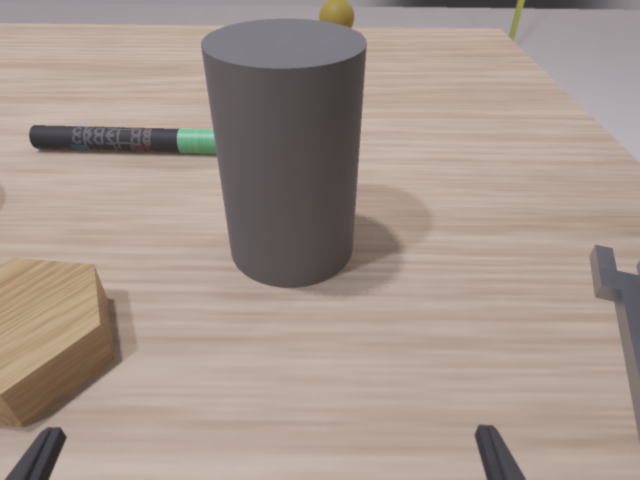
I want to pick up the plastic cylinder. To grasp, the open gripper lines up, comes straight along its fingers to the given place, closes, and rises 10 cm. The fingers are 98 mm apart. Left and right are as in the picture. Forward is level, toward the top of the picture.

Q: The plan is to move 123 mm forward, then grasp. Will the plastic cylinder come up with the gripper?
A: Yes.
